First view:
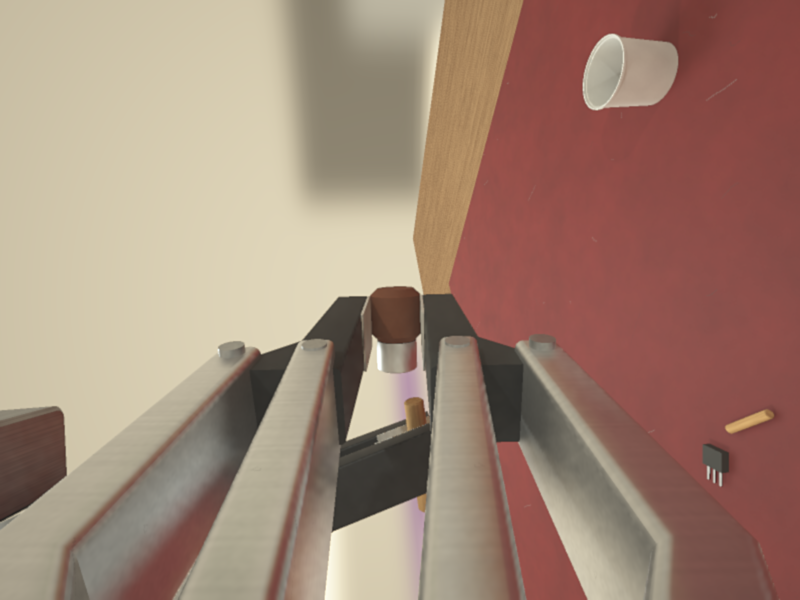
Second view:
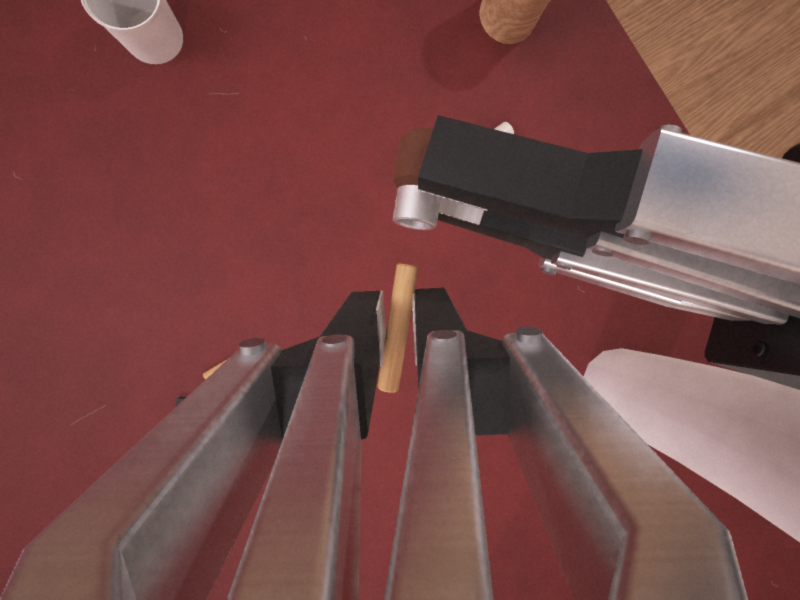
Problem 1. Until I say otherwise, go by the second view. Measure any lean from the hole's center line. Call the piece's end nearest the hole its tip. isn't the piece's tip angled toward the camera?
yes
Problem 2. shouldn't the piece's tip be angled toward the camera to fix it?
no
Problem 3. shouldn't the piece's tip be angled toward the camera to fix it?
no
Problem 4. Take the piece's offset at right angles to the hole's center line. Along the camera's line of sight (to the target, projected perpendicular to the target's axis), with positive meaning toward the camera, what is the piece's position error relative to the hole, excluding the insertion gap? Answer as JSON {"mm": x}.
{"mm": -4.5}
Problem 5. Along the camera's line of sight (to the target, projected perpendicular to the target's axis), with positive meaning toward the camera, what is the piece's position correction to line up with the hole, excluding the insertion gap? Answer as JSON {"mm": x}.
{"mm": 4.5}
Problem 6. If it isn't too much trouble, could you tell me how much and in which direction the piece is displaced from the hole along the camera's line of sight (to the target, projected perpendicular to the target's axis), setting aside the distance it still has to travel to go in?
4.5 mm away from the camera
